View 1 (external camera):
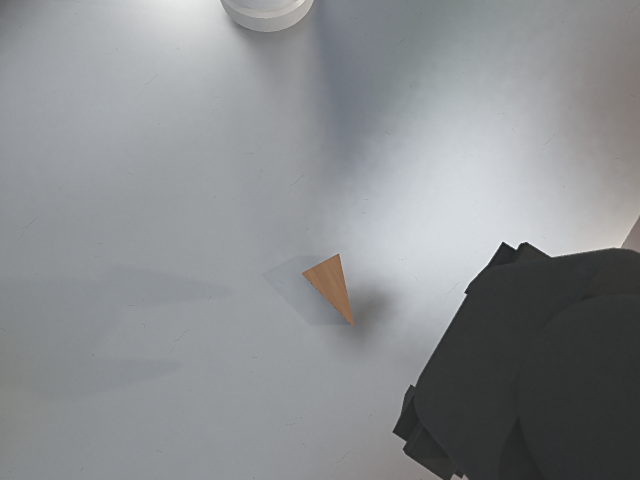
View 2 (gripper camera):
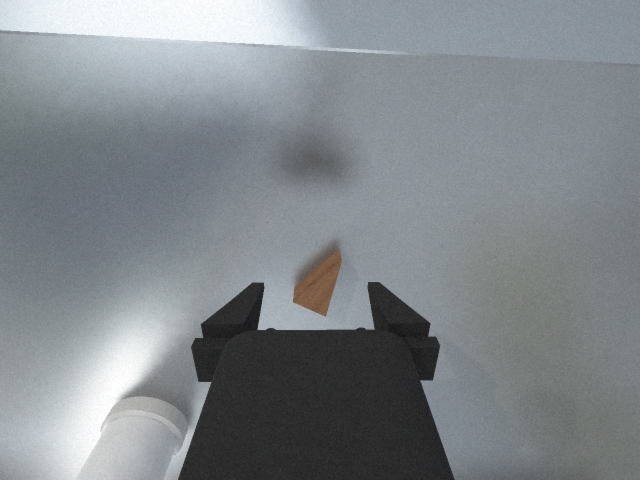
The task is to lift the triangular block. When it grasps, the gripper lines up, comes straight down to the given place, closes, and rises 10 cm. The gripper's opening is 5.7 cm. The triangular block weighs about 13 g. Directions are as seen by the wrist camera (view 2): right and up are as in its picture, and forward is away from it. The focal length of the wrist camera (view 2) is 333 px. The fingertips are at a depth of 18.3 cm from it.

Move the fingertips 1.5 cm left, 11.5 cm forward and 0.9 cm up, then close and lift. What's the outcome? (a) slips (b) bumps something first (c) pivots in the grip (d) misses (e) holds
b

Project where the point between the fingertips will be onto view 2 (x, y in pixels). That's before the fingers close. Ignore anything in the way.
[301, 257]

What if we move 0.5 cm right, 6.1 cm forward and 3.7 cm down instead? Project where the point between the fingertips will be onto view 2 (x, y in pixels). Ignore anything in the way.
[324, 324]

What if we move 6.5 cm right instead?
[433, 284]

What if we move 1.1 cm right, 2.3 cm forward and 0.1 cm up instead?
[334, 277]

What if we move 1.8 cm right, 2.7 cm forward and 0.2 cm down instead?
[344, 282]

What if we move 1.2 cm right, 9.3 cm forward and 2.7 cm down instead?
[332, 302]

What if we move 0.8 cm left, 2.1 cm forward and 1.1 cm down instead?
[302, 297]

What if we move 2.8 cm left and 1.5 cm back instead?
[260, 289]

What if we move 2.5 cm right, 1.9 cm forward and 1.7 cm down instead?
[357, 309]
